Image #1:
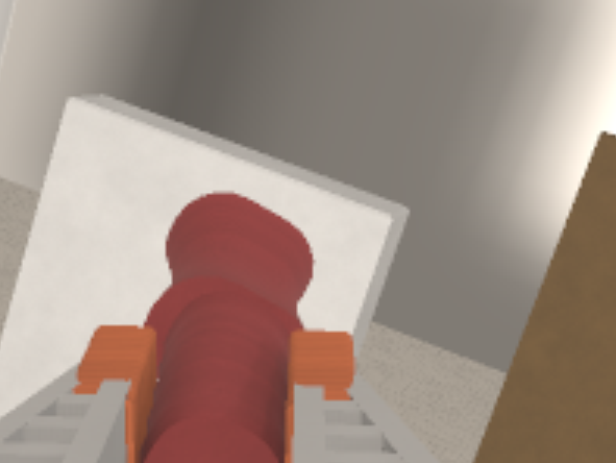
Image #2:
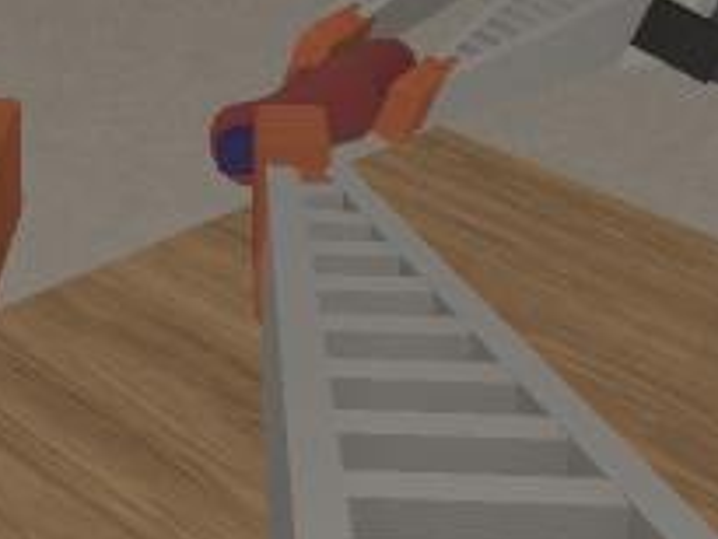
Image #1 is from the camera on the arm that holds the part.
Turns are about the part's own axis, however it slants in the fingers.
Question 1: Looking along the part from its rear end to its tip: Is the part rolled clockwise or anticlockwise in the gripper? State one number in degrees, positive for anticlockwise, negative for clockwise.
-30
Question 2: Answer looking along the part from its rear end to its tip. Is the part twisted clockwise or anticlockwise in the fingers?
Clockwise
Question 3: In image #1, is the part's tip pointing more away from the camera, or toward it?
Away
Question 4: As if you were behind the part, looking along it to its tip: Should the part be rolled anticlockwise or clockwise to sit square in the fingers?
Anticlockwise
